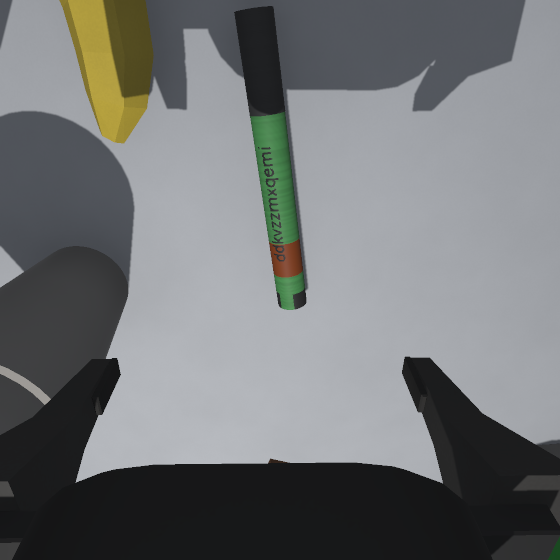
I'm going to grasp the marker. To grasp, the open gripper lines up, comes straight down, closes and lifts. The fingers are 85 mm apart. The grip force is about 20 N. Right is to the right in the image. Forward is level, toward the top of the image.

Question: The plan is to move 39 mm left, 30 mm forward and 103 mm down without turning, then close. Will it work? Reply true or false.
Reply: false
